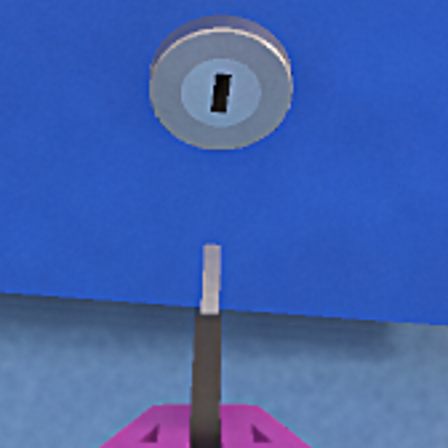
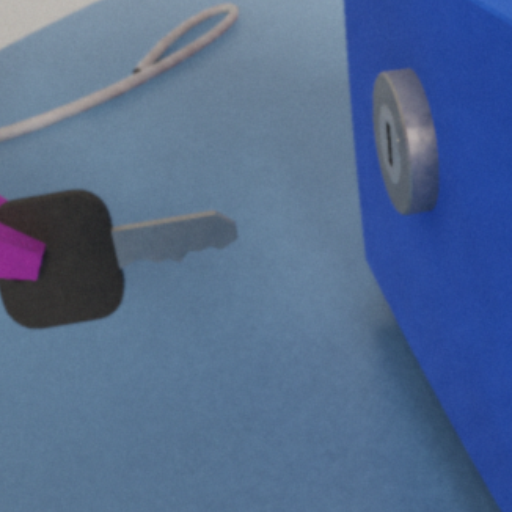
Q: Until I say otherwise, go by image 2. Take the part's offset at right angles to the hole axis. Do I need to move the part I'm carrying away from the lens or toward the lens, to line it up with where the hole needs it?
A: I need to move it toward the lens.
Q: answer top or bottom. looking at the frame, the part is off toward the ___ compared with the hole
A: bottom
